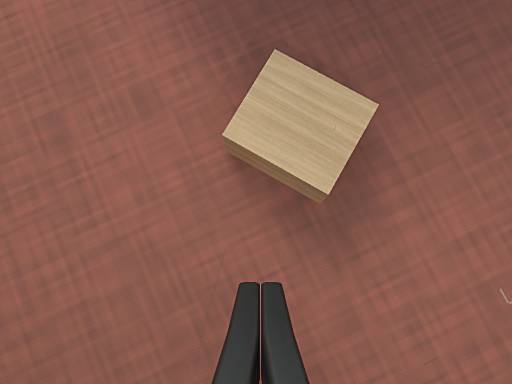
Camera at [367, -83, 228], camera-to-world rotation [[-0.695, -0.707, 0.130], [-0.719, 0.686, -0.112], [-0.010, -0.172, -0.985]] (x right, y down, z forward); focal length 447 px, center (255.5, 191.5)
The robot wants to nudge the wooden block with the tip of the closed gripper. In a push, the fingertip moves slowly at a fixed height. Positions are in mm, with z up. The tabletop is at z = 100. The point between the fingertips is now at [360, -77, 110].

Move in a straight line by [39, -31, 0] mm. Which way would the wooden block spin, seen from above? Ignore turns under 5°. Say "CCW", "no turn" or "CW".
CW
